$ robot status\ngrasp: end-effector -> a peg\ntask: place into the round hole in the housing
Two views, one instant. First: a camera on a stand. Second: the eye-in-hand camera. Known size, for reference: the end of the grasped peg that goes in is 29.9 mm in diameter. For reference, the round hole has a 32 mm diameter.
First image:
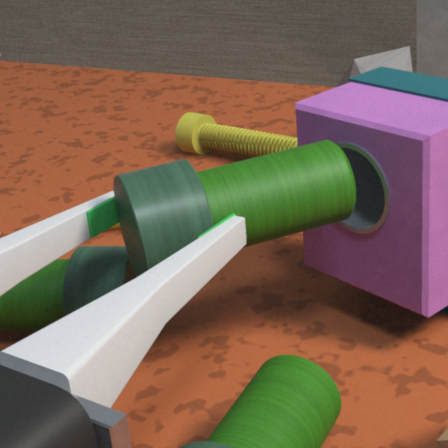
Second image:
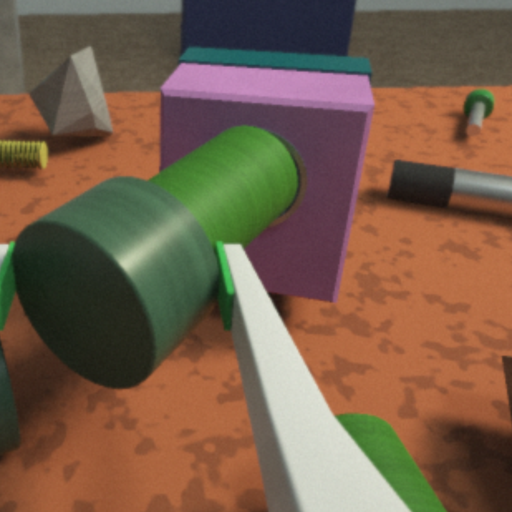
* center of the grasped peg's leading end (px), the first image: (340, 178)
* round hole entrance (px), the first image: (351, 188)
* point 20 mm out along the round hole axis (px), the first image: (314, 206)
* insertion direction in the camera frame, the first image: [0.76, -0.35, 0.55]
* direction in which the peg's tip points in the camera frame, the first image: [0.94, -0.25, 0.23]
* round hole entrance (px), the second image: (249, 180)
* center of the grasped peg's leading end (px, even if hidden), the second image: (253, 170)
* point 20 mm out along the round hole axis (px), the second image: (242, 209)
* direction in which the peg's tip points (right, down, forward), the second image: [0.61, -0.41, 0.69]
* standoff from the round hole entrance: 8 mm
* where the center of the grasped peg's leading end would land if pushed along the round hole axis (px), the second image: (256, 161)
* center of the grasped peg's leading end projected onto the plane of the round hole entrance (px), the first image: (354, 172)
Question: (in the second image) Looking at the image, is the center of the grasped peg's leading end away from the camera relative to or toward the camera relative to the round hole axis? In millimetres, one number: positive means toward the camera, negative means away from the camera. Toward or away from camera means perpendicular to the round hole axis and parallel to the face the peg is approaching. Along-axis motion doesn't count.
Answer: 7
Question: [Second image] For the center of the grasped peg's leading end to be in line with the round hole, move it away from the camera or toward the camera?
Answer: away
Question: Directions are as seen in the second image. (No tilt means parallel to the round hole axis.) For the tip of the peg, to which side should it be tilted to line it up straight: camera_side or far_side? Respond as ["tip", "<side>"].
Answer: ["tip", "far_side"]
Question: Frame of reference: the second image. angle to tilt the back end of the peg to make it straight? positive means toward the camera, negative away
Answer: +5°
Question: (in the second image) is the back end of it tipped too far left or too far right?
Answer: left
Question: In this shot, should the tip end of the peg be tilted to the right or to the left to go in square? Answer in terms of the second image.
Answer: It should be tilted to the left.
